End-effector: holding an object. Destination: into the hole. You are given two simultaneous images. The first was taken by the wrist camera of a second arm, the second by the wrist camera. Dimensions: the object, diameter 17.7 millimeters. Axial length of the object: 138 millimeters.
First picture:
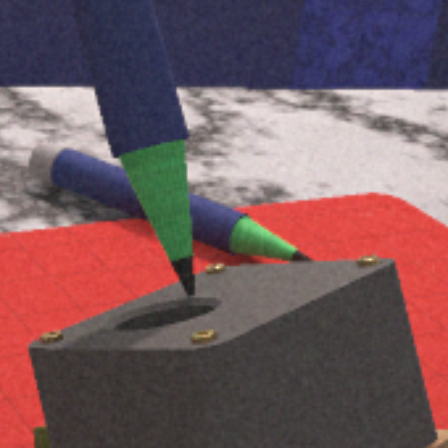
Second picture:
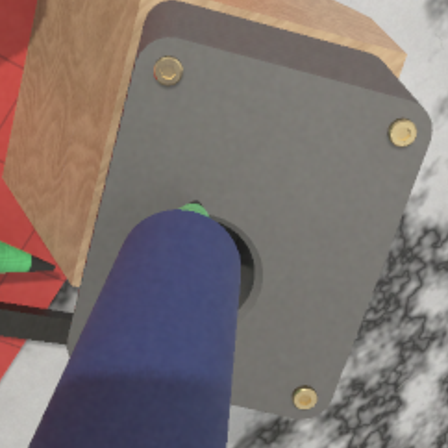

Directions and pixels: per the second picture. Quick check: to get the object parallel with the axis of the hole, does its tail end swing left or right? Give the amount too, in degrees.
5° right

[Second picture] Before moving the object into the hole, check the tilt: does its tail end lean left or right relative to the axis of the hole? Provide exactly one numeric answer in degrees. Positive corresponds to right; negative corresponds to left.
-5

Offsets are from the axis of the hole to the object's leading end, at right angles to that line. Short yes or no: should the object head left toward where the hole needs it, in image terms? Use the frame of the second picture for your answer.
Yes

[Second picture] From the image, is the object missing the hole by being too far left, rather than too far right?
No

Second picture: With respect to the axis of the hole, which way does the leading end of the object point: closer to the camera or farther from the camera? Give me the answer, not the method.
farther

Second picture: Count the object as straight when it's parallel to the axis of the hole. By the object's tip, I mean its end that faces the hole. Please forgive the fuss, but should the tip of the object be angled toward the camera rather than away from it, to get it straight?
Yes

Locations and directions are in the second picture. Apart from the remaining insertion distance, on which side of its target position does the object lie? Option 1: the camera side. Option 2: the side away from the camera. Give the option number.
1
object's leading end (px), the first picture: (191, 295)
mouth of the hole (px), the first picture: (162, 313)
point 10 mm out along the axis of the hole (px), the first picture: (151, 267)
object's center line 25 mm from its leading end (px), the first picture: (160, 183)
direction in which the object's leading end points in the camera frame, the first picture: [0.24, 0.96, -0.15]
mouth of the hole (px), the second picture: (194, 277)
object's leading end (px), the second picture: (196, 205)
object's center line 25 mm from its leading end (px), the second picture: (184, 250)
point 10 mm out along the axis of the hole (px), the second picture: (195, 302)
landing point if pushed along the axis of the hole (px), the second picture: (196, 204)
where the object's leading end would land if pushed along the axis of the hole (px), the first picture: (191, 296)

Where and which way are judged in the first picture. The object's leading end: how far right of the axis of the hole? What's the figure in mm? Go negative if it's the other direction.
6.9

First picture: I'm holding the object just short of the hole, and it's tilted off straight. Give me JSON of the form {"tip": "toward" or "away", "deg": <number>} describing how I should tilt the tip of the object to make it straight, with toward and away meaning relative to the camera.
{"tip": "away", "deg": 7}
